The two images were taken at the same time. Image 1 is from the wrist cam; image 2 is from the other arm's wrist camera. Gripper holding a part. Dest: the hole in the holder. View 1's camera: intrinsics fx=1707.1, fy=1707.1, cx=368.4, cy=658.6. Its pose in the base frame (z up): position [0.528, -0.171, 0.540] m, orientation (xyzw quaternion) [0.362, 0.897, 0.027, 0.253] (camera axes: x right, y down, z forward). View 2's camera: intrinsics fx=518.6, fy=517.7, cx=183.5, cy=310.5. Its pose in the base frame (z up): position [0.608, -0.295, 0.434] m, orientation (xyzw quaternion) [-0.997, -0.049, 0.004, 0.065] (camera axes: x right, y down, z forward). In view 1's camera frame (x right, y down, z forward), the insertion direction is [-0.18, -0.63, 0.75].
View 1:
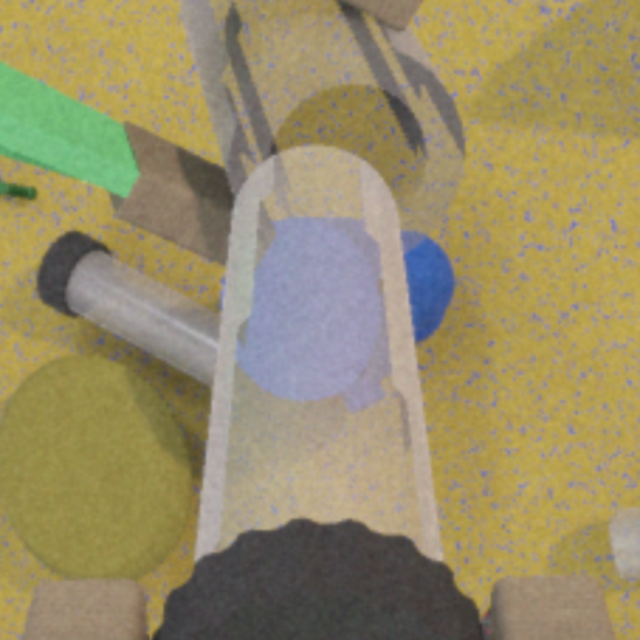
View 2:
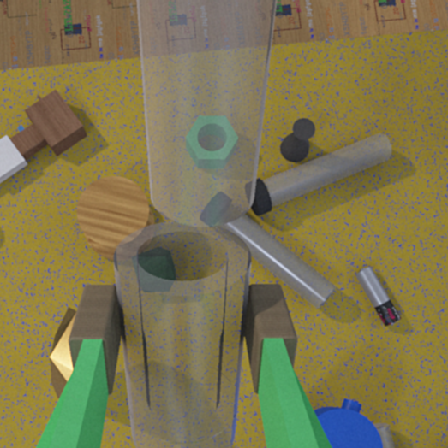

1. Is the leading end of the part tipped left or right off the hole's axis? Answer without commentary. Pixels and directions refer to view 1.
right
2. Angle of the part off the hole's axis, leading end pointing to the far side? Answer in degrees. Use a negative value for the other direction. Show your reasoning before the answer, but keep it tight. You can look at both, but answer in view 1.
If it were straight, the part would be seen about 27° from end-on
It's seen about 19° from end-on
Its rear end leans 27 - 19 = 8° to the near side, so its leading end points to the far side
Answer: 8
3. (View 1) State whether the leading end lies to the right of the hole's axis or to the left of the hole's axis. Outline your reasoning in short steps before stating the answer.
Leading end at (315, 225), hole at (348, 163)
Gap along the axis ≈ 19.9 mm
Pushed straight in, it lands at (293, 167)
Its miss has a component of 52.3 px left
Scale that way ≈ 6.69 px/mm
Offset = 52.3 / 6.69 = 7.8 mm
Answer: left
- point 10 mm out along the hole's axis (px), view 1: (360, 191)
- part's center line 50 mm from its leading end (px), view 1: (316, 372)
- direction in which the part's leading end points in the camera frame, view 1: [-0.03, -0.55, 0.83]
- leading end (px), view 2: (202, 196)
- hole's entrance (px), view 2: (182, 254)
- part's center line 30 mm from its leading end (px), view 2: (205, 64)
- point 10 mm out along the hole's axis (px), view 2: (182, 220)
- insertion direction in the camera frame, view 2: [0.00, 0.78, 0.63]
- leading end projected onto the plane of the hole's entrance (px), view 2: (200, 269)
